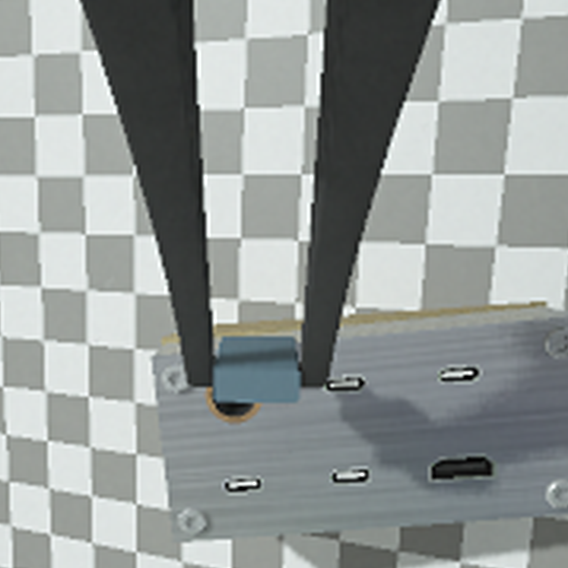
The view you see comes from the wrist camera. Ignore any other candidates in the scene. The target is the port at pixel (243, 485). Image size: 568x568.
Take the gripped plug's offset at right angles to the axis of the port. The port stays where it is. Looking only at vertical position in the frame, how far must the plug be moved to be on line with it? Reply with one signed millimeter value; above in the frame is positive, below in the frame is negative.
-36.5 mm
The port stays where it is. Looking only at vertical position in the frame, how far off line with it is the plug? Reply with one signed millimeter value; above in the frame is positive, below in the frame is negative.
+36.5 mm
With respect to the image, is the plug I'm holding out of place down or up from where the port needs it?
up
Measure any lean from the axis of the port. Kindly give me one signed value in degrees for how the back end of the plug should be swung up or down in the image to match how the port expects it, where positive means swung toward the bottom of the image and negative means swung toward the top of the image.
-8°
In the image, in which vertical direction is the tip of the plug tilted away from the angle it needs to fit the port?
Up
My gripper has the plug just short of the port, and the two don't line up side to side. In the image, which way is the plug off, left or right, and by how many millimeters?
Right, 3.3 mm
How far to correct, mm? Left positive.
3.3 mm
